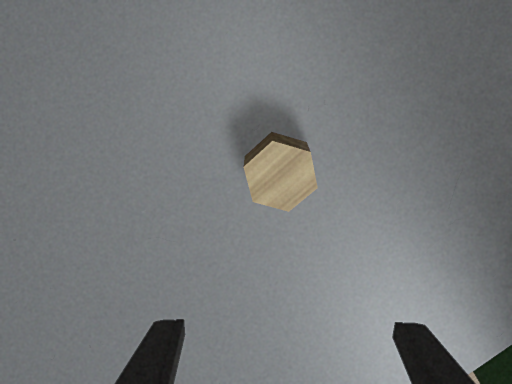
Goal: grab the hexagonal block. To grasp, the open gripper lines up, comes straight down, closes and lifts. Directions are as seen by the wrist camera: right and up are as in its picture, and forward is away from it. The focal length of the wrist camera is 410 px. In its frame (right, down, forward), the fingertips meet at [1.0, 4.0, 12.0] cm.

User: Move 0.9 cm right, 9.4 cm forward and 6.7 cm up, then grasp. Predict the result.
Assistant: A finger catches its edge, and pushes it aside.

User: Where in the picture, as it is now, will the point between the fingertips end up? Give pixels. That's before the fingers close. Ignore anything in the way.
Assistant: [290, 139]

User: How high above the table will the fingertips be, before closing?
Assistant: 0.7 cm
